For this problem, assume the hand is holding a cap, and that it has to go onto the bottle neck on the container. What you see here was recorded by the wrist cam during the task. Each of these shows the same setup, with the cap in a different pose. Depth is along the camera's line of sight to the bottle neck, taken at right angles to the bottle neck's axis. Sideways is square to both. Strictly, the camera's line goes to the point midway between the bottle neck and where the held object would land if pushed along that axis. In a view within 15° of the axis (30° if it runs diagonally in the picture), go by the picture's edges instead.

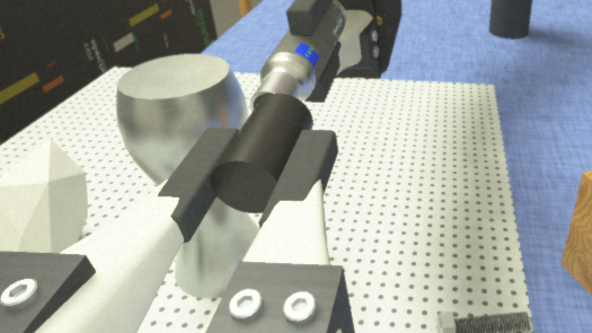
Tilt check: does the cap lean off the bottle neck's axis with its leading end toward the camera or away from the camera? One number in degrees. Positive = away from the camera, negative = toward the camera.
0
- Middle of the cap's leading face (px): (284, 117)

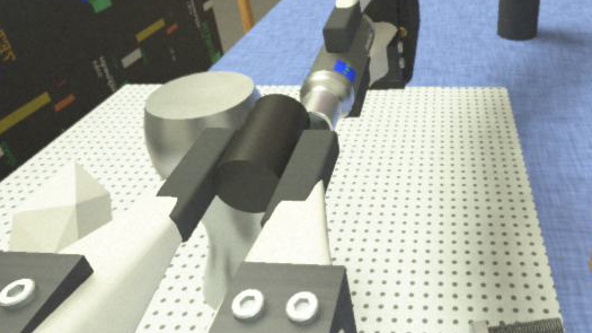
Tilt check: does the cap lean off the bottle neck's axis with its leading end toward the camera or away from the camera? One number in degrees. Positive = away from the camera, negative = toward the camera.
1
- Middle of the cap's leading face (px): (281, 117)

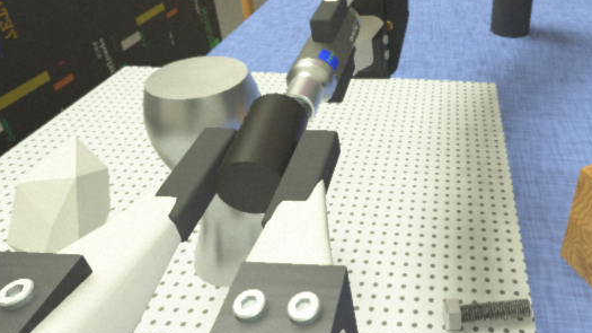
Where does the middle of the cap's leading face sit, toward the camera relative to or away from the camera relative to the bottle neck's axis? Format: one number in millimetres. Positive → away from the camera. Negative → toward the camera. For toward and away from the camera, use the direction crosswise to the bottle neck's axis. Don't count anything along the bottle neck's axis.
-7.1
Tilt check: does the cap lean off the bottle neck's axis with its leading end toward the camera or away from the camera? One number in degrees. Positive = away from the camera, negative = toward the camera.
3
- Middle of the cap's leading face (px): (278, 117)

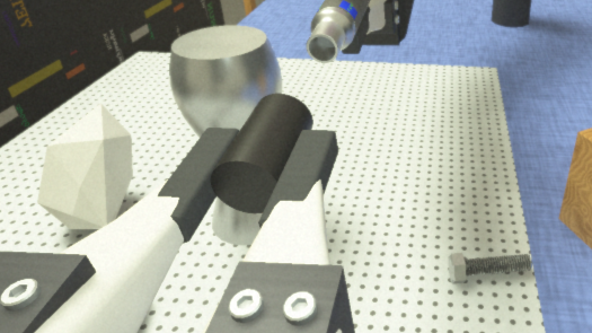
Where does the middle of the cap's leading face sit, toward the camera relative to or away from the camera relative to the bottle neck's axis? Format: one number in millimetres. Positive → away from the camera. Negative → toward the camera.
0.0
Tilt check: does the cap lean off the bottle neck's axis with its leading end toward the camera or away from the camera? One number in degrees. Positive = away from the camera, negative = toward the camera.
0
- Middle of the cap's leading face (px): (284, 117)

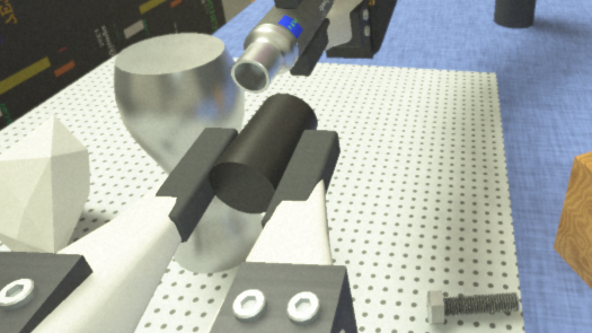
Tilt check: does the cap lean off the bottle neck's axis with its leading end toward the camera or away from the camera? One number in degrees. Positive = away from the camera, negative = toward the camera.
-2
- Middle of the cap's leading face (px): (290, 117)

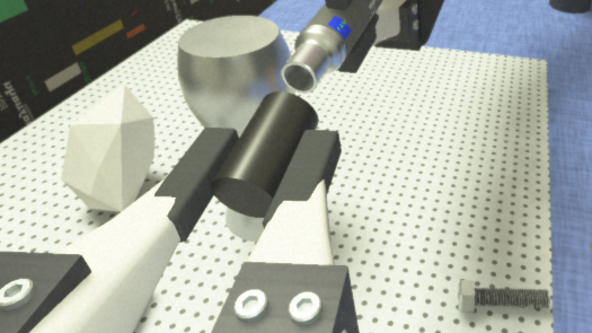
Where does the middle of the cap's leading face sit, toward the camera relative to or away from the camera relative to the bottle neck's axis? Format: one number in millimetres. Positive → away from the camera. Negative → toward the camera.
-2.9
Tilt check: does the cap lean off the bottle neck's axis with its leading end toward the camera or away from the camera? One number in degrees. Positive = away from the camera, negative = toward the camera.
-6
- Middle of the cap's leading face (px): (290, 112)

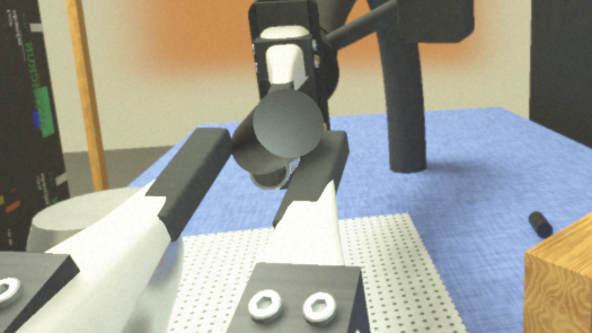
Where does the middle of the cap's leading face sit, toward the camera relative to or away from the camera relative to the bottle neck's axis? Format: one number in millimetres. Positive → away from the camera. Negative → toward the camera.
-8.6
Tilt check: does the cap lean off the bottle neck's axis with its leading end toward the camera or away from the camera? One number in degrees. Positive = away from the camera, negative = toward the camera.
33
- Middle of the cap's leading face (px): (261, 145)
